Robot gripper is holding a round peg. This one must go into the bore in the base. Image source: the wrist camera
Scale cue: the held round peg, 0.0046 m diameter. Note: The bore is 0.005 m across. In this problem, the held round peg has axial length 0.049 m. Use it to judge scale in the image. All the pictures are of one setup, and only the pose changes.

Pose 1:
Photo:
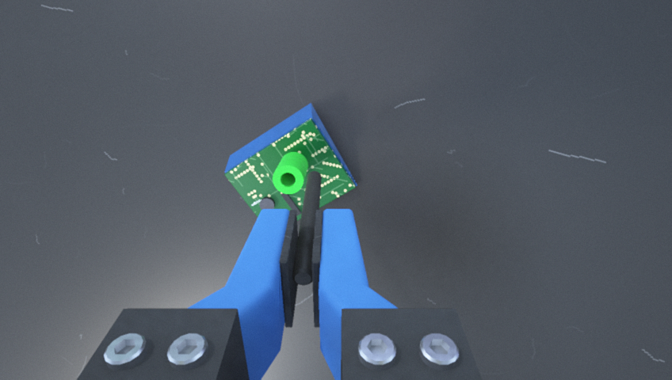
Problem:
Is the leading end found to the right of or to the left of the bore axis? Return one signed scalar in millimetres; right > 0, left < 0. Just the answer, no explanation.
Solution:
7.8
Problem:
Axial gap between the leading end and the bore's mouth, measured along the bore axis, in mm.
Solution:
1.3 mm

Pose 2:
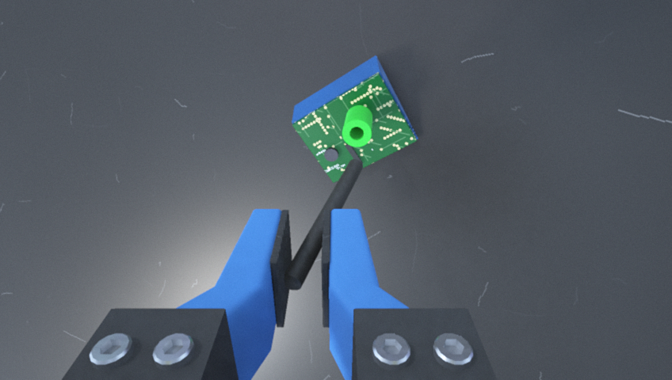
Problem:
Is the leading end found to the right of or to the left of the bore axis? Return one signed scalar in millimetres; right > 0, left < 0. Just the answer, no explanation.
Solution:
1.4
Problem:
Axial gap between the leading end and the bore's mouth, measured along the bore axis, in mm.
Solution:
18.3 mm
